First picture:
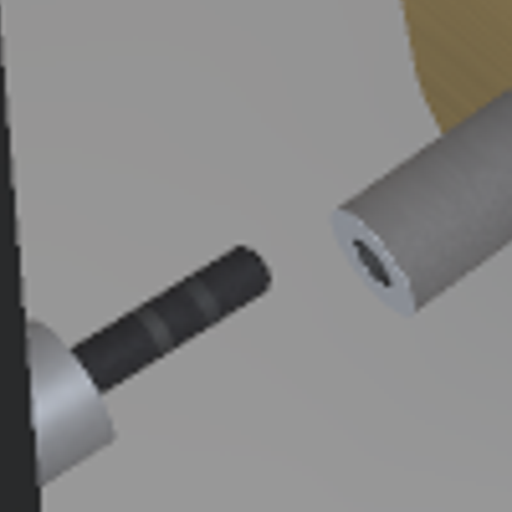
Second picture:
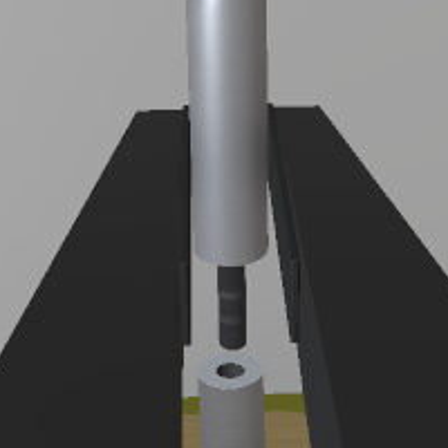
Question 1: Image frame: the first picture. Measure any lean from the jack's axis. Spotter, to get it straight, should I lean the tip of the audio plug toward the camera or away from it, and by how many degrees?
Toward the camera, 3°

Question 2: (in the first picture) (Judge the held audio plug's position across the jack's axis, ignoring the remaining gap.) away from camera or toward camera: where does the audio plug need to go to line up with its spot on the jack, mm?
away from camera, 5.5 mm

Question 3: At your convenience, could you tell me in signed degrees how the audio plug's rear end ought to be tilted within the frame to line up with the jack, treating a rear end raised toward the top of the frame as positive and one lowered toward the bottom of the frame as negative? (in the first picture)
-3°

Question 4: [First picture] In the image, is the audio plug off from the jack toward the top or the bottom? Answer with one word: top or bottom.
top

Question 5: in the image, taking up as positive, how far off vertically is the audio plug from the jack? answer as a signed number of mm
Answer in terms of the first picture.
+4.2 mm

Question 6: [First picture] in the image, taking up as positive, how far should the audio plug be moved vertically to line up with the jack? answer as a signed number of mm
-4.2 mm
